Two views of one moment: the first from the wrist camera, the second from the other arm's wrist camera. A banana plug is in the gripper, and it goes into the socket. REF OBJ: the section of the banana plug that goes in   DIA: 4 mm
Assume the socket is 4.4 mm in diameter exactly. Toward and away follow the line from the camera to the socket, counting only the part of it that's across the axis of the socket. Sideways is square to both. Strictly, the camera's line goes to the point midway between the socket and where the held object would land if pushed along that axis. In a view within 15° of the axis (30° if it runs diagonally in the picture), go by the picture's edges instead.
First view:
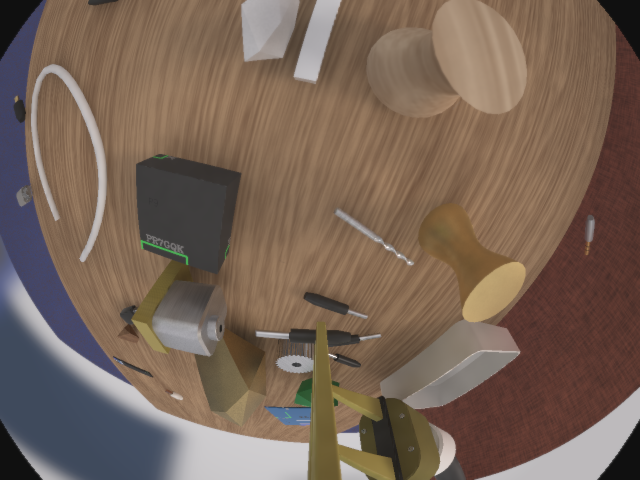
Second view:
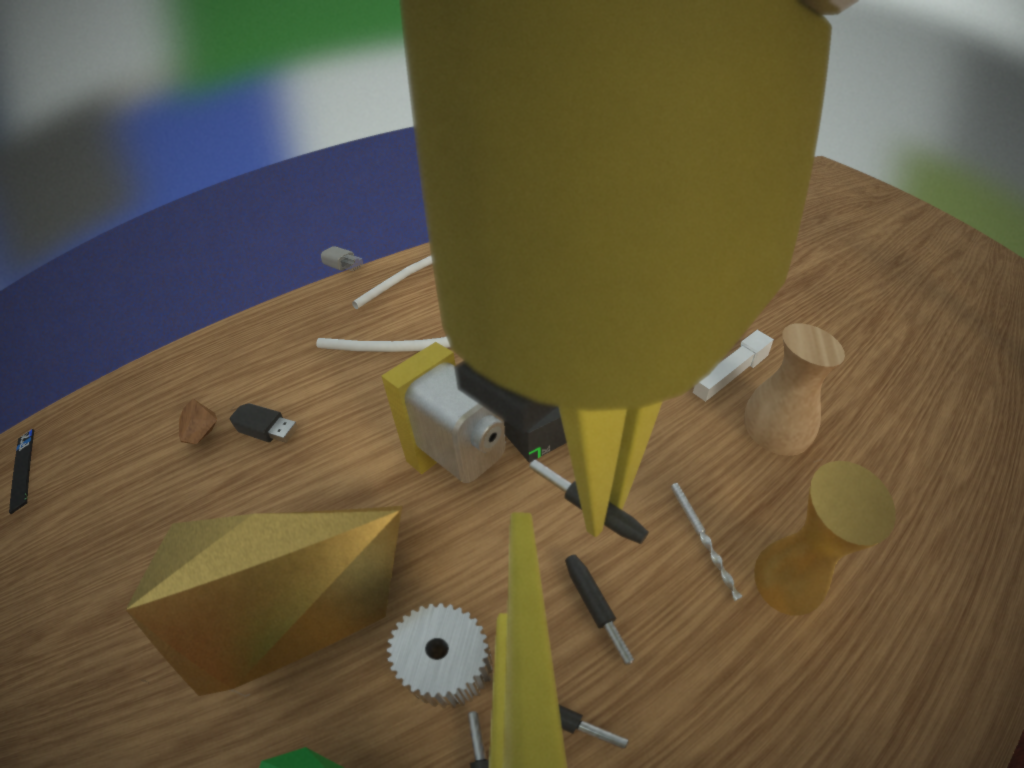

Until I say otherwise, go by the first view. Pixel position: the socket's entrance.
[220, 328]
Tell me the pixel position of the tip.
[255, 332]
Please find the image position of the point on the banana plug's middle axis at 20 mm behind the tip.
[294, 335]
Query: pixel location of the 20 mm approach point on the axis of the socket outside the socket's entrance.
[256, 332]
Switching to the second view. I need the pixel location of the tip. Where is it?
[532, 463]
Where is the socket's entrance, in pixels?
[492, 437]
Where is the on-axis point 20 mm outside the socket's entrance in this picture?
[532, 464]
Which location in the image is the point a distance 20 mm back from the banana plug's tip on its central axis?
[575, 492]
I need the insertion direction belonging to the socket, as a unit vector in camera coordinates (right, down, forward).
[-0.73, -0.43, 0.53]
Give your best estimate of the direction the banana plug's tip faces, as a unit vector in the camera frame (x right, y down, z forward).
[-0.73, -0.43, 0.53]
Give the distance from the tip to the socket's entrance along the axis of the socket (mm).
19.7
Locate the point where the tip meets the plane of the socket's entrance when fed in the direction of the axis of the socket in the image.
[492, 437]
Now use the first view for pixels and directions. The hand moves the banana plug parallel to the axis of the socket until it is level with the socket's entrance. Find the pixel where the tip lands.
[220, 328]
